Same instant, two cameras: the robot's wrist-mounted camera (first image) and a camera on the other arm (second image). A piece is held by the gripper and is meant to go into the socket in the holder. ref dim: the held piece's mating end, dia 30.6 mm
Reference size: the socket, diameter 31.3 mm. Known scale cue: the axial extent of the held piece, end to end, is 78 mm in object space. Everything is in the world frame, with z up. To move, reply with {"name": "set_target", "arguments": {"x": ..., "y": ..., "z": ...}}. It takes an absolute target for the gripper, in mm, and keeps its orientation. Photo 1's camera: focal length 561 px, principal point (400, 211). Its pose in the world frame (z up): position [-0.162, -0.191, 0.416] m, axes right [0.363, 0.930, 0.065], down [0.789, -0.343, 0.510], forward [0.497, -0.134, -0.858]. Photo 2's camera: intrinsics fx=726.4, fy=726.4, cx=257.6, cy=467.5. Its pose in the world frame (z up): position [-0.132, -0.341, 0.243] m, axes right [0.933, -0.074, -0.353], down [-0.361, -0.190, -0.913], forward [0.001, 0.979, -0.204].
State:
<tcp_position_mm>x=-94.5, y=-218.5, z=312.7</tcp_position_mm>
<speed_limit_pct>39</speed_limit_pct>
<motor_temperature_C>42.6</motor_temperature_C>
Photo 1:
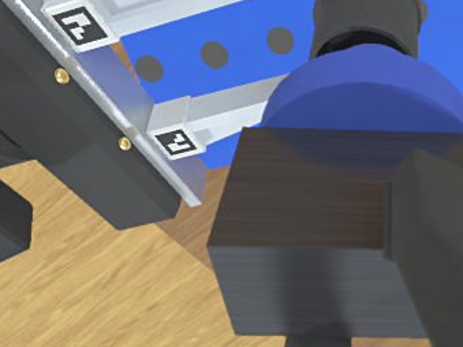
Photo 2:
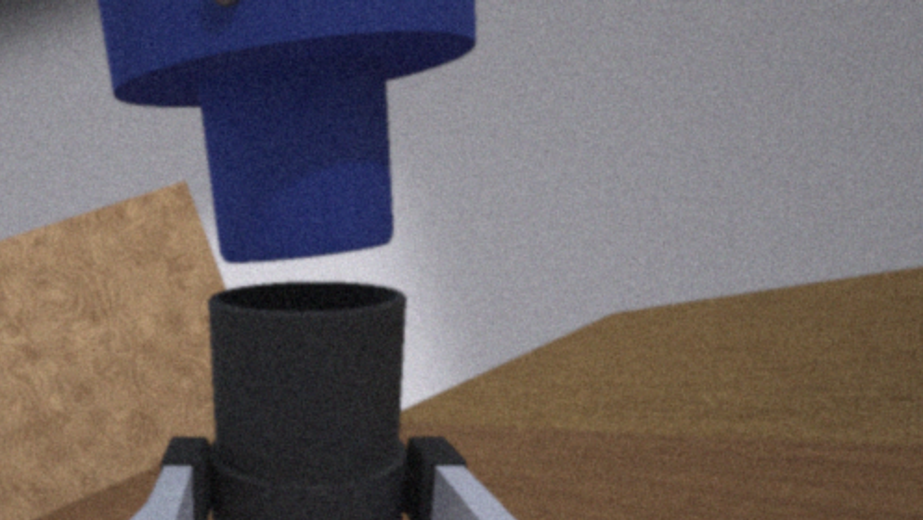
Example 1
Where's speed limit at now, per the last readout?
39%

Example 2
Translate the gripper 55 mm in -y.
{"name": "set_target", "arguments": {"x": -94.5, "y": -273.5, "z": 312.7}}
